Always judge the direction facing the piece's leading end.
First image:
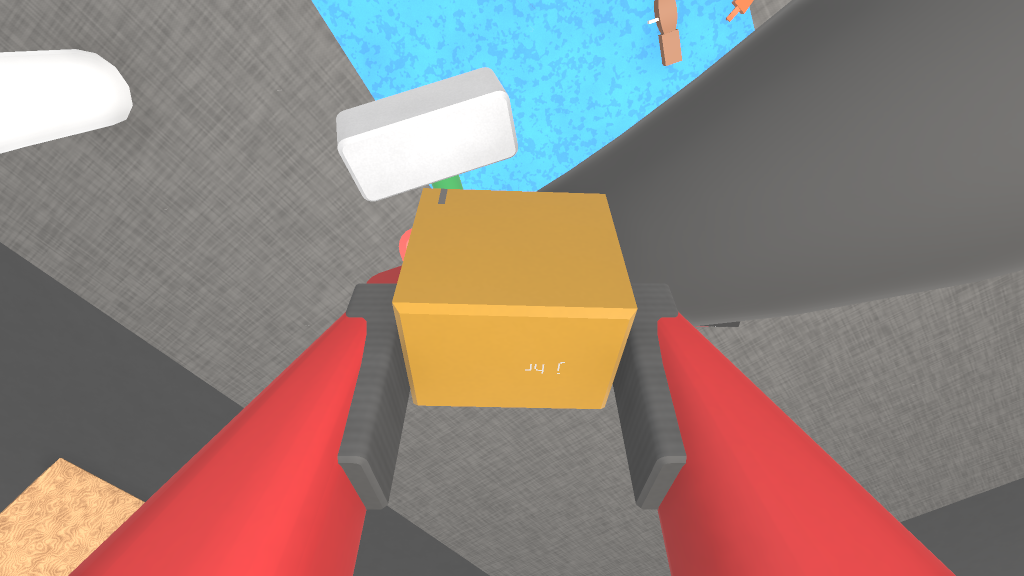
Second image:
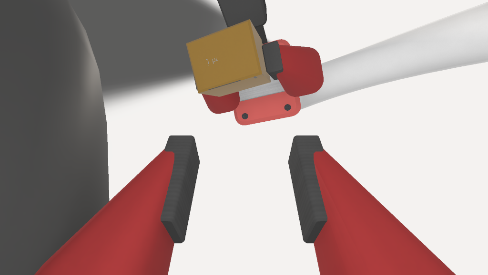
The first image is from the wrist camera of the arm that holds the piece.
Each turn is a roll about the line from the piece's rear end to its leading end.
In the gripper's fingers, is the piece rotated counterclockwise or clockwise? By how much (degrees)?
2° counterclockwise
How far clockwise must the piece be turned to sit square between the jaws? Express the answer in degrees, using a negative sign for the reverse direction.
2
